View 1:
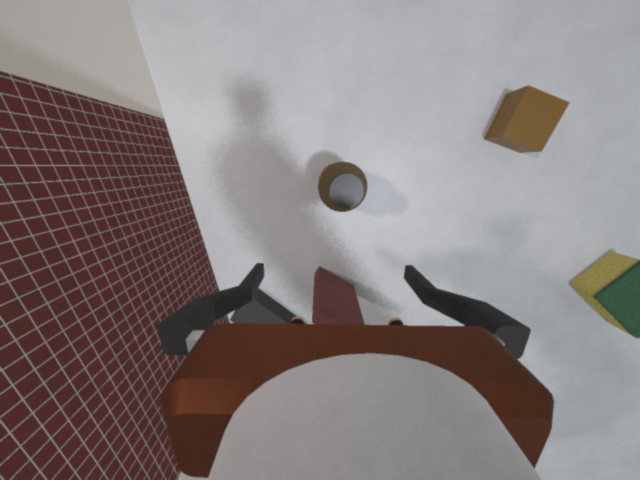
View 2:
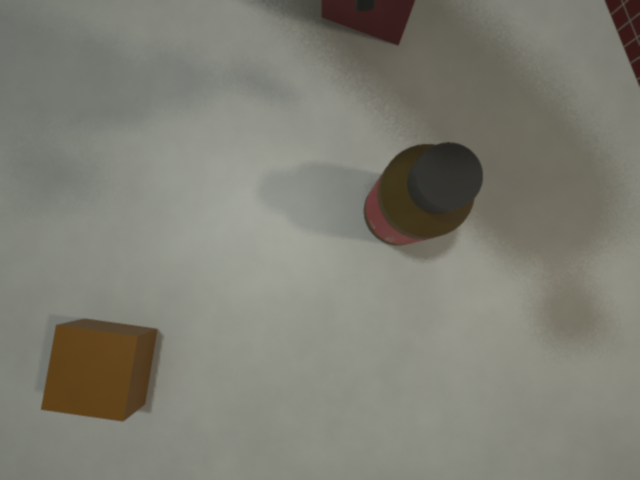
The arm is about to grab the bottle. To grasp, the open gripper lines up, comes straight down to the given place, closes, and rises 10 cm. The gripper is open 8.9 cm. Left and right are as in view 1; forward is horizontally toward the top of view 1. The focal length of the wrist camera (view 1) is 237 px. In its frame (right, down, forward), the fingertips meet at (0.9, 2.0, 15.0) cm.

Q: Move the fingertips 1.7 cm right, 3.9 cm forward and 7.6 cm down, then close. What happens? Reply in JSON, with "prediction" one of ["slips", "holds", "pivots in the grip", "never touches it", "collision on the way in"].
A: {"prediction": "holds"}
